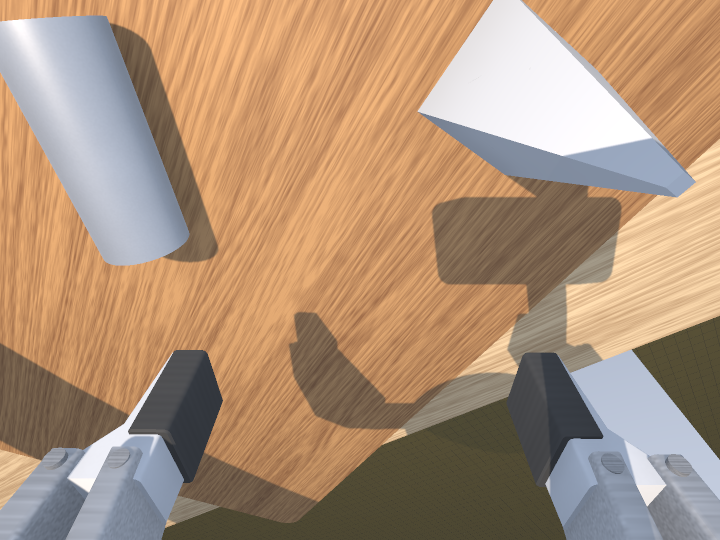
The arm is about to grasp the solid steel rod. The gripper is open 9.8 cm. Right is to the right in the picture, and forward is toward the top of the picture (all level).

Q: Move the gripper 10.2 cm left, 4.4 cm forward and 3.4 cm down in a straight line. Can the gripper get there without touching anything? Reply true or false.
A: true
